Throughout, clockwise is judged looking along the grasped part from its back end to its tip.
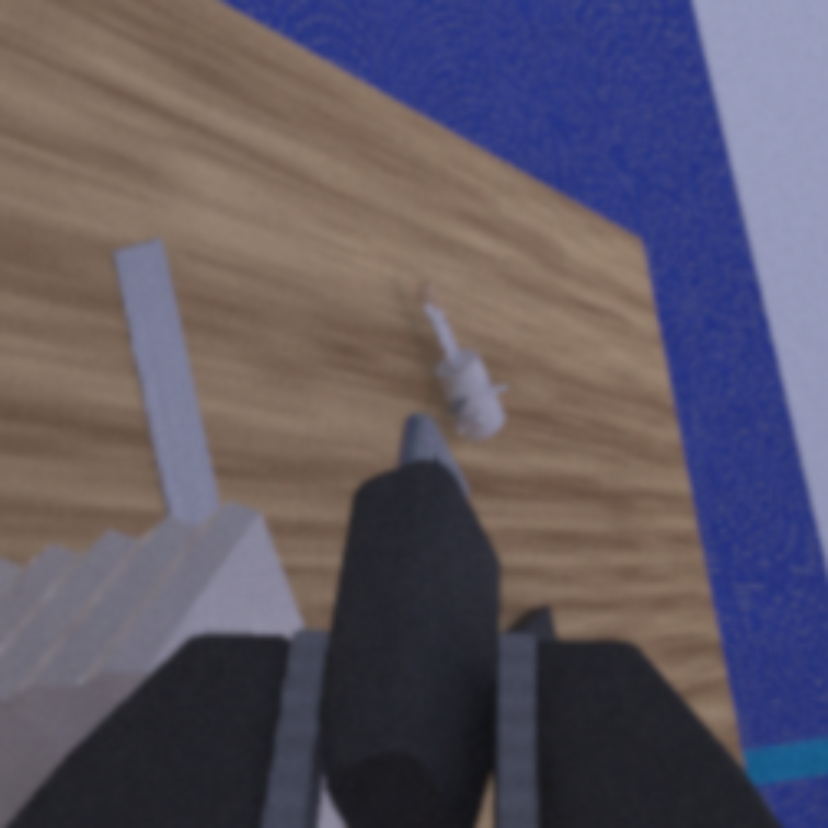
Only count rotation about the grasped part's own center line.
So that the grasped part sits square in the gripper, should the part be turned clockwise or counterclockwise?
clockwise
